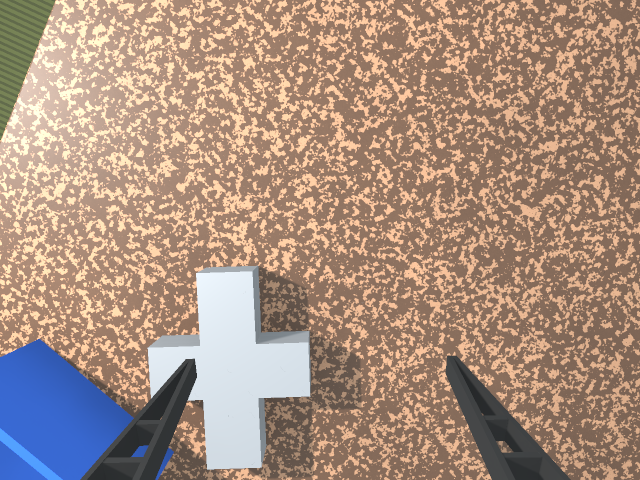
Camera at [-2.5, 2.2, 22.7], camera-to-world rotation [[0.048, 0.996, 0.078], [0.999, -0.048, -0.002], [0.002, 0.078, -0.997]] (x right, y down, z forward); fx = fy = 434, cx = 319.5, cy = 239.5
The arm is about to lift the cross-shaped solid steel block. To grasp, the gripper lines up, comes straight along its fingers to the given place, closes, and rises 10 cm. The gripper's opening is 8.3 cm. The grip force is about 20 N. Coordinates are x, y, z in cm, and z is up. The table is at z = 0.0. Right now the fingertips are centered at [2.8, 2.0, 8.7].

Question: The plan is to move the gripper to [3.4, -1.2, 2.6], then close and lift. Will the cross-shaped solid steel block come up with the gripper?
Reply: No

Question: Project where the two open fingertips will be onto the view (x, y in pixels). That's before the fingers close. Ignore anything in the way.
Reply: [164, 335] and [339, 333]

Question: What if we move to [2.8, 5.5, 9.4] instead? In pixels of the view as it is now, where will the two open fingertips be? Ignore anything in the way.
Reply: [300, 370] and [564, 367]

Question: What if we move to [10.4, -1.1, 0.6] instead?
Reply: [191, 452] and [347, 450]
